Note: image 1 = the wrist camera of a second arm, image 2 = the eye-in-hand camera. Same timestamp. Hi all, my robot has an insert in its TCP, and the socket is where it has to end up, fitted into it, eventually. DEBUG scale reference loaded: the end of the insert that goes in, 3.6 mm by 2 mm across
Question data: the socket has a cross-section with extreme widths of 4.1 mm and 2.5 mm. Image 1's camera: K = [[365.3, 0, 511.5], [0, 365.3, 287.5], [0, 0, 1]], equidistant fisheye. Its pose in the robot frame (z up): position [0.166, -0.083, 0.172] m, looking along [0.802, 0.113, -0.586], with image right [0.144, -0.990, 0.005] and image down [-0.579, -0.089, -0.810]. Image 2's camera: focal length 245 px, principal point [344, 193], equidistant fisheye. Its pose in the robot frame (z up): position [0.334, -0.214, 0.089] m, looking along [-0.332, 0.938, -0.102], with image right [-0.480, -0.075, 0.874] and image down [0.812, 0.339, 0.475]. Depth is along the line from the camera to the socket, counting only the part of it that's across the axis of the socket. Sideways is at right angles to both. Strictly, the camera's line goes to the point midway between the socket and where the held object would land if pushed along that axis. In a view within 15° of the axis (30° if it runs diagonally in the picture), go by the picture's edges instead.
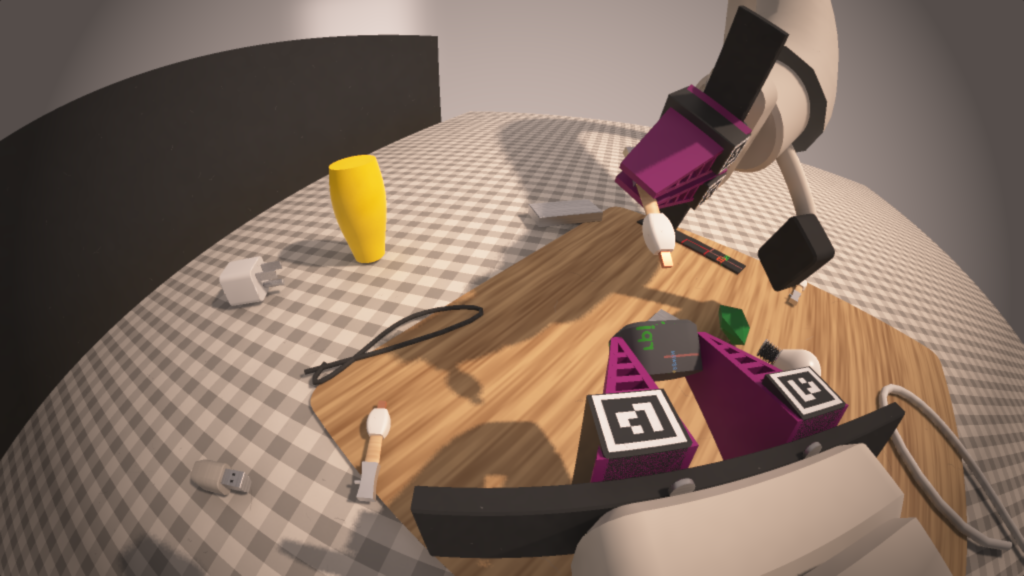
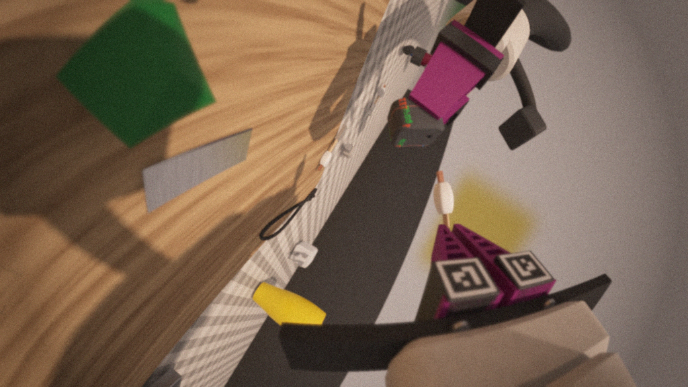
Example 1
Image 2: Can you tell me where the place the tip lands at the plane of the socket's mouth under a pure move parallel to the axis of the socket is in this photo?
[432, 132]

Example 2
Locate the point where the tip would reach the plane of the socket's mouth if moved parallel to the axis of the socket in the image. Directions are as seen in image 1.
[677, 324]

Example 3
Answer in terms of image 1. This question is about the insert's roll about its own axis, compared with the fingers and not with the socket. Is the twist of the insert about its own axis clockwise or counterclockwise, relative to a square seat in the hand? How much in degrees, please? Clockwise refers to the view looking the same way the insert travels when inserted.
Hard to tell from this view: somewhere between 14 deg clockwise and 31 deg counterclockwise. A closer look or another angle would help.

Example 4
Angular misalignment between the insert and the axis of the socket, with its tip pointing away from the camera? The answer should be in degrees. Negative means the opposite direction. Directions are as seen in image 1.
4

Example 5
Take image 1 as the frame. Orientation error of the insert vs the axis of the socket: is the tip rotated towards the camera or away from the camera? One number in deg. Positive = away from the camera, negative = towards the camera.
4

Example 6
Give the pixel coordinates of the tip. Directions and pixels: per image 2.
[439, 171]

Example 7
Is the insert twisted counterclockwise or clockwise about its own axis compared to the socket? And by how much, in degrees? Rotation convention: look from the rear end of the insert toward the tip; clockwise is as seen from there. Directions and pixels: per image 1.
Unclear from this view: probably between 5 deg clockwise and 41 deg counterclockwise. I'd look again from closer, or from another side.

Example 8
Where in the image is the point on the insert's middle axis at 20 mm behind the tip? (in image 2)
[445, 214]

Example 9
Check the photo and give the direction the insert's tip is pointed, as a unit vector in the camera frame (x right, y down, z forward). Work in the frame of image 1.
[0.10, 0.94, -0.32]

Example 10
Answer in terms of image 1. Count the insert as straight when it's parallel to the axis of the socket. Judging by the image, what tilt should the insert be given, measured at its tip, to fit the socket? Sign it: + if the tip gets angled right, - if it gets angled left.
-3°

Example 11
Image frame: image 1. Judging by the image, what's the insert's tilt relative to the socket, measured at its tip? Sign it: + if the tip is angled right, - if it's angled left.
3°

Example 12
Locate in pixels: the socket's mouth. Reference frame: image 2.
[428, 137]

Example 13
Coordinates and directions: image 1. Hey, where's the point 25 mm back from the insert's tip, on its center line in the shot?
[649, 203]

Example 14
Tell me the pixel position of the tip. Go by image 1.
[667, 267]

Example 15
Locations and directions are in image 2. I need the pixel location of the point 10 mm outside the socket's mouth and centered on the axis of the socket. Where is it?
[432, 155]

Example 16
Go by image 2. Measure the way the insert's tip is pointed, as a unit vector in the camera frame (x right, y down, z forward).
[-0.10, -0.99, 0.11]

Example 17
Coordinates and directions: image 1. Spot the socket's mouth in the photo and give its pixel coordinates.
[661, 324]

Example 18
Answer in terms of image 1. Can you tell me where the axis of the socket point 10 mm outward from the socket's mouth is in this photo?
[657, 294]

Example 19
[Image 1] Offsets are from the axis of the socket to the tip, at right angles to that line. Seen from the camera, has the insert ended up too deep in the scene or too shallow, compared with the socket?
Too deep

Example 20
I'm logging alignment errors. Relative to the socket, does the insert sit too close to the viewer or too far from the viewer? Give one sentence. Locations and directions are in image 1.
It sits too far from the viewer.
